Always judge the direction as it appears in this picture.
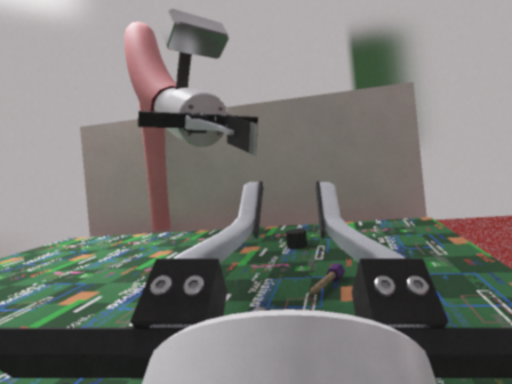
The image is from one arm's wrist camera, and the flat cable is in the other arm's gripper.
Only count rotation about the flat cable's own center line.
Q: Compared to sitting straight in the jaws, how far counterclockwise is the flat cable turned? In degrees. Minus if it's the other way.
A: 5
